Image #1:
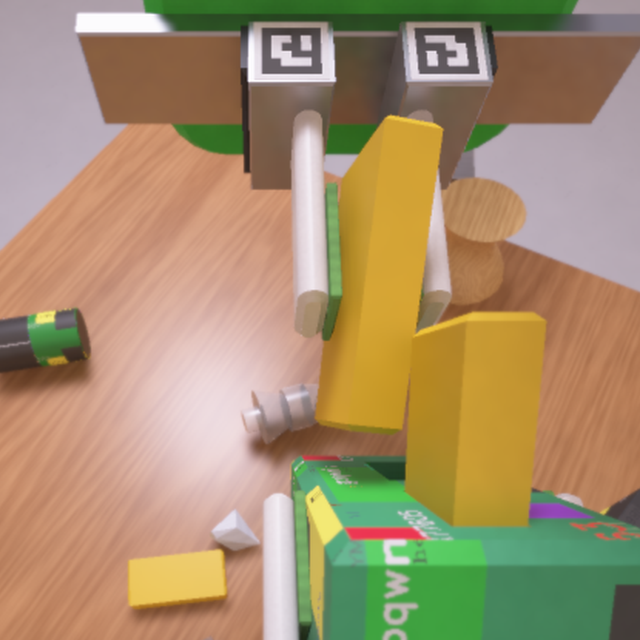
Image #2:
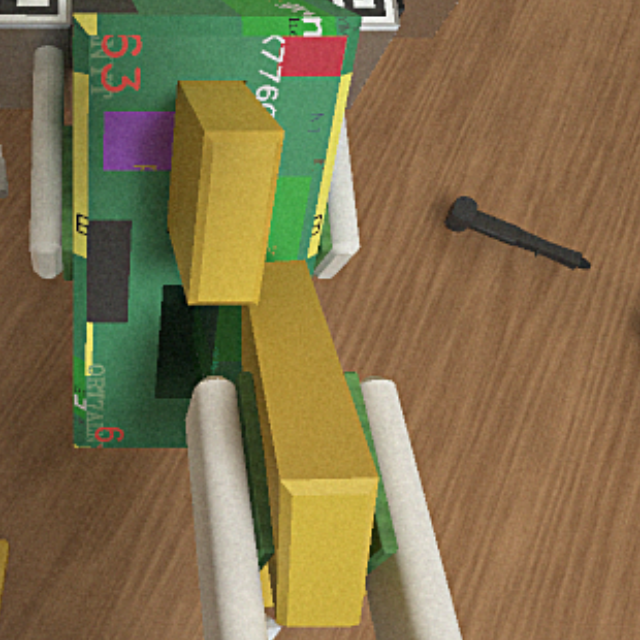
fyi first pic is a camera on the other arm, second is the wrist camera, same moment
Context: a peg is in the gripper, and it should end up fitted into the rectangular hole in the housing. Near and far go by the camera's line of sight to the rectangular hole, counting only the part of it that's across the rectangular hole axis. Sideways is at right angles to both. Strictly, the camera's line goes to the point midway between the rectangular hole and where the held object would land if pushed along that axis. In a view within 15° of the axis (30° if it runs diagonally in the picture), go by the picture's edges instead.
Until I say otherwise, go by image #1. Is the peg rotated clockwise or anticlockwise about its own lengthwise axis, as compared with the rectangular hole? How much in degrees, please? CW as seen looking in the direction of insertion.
8 degrees anticlockwise

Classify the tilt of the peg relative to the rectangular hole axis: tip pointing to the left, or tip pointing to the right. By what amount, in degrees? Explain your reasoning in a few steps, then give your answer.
Tip at (353, 429)
50 mm back along its center line: (385, 168)
If it were straight, that would be at (361, 163)
The difference has a component of 24.0 px to the right
At about 5.4 px/mm, that's 24.0 / 5.4 = 4.4 mm
Its rear end leans asin(4.4 / 50) = 5° that way, so its tip points to the left
So: 5 degrees left

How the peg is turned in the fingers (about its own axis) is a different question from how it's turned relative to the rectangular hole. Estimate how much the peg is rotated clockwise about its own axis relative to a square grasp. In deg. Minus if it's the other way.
-8

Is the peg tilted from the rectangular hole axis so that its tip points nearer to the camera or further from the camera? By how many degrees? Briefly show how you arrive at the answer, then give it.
If it were straight, the peg would be seen about 85° from end-on
It's seen about 88° from end-on
Its rear end leans 88 - 85 = 3° further from the camera, so its tip points nearer to the camera
So: 3 degrees nearer

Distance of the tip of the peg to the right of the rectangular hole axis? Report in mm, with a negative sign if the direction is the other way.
-10.2

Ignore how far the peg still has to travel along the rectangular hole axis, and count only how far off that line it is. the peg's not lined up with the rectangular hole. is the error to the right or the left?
to the left

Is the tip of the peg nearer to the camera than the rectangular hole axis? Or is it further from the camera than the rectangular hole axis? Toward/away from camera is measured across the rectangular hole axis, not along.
Nearer

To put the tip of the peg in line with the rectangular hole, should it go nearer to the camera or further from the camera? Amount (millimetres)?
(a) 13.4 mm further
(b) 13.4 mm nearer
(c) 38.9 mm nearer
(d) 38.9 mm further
a

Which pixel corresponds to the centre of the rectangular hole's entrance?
(399, 470)

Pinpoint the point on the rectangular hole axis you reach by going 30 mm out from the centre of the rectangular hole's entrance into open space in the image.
(406, 334)

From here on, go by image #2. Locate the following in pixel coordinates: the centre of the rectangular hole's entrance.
(186, 344)

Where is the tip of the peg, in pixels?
(270, 322)

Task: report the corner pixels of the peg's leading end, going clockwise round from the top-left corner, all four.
(247, 266), (296, 263), (292, 374), (248, 376)

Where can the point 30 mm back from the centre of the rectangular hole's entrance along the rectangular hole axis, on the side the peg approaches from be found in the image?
(209, 442)

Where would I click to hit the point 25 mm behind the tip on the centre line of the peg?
(290, 412)

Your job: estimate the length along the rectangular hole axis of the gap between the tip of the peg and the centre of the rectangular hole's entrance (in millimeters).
10.2

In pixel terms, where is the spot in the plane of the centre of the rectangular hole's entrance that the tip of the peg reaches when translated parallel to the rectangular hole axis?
(258, 295)

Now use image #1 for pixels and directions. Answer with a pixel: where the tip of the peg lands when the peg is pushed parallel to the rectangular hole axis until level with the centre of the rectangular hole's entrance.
(351, 478)

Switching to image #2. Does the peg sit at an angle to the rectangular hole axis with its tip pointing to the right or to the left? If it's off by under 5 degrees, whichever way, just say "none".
Right

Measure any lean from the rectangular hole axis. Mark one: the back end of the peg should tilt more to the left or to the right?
right
